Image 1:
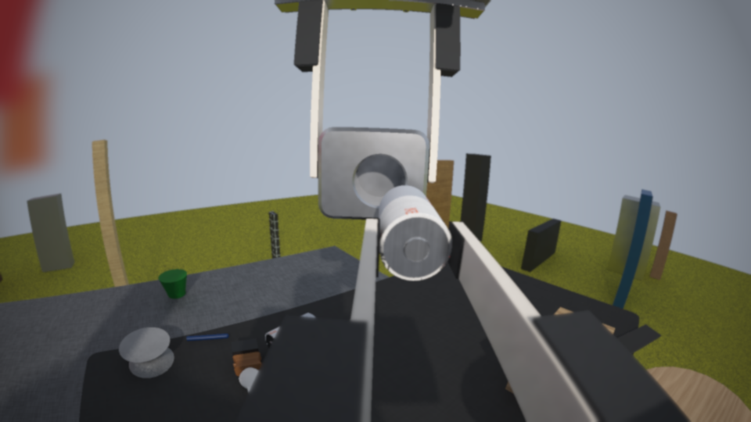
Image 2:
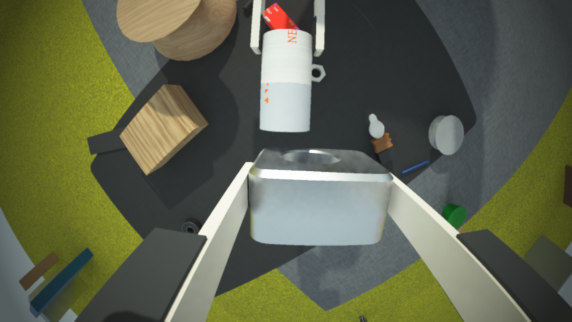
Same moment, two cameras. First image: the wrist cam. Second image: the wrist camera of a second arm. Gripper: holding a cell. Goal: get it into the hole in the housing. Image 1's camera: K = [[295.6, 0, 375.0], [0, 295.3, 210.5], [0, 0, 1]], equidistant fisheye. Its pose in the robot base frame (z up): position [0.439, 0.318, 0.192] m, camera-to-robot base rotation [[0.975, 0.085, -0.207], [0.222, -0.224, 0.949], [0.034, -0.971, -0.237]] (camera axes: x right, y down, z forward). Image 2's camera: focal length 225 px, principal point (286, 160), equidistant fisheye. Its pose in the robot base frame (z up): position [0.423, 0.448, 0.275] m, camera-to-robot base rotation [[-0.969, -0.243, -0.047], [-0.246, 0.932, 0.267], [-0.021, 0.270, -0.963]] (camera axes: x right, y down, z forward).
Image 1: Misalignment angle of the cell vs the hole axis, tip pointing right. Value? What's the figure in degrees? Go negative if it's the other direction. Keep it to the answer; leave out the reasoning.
0

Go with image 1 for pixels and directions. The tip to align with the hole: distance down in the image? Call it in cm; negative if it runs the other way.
-1.31

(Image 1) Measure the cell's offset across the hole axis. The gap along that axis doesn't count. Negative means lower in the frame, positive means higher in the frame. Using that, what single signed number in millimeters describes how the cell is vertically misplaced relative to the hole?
-13.1 mm
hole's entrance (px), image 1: (380, 181)
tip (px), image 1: (404, 210)
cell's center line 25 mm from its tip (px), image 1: (409, 226)
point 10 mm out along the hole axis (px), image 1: (380, 184)
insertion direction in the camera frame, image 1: [0.01, -0.26, 0.96]
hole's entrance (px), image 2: (310, 156)
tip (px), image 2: (284, 129)
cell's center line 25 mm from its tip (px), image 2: (286, 82)
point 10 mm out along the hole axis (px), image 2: (311, 135)
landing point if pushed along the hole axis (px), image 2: (283, 149)
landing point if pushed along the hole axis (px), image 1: (402, 205)
